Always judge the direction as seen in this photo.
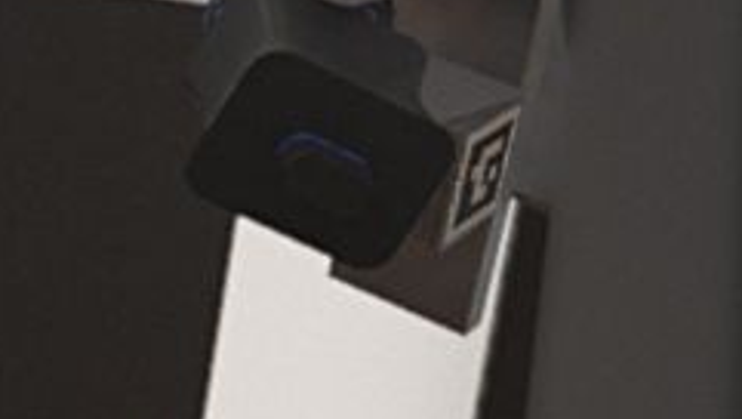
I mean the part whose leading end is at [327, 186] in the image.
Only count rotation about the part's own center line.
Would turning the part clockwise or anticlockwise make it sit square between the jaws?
Anticlockwise
